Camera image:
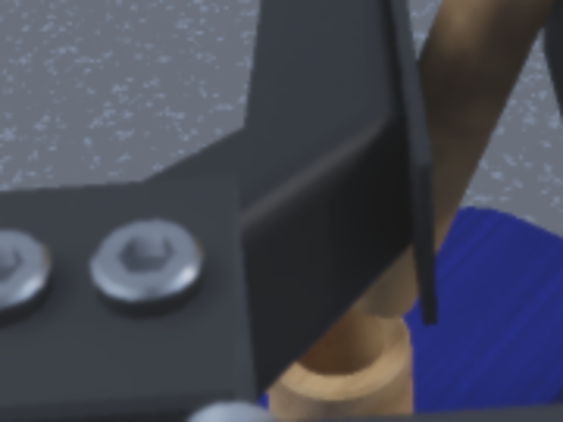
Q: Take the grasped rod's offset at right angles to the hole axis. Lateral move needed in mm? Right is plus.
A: -3.1 mm
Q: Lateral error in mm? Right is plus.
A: 3.1 mm
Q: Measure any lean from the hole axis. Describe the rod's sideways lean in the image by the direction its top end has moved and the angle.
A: Right, 21°
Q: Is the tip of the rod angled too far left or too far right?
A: Too far left
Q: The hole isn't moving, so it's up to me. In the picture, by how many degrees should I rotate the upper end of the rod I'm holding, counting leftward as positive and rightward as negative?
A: 21°
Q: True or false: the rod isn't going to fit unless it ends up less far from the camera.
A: True
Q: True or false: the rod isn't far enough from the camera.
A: False
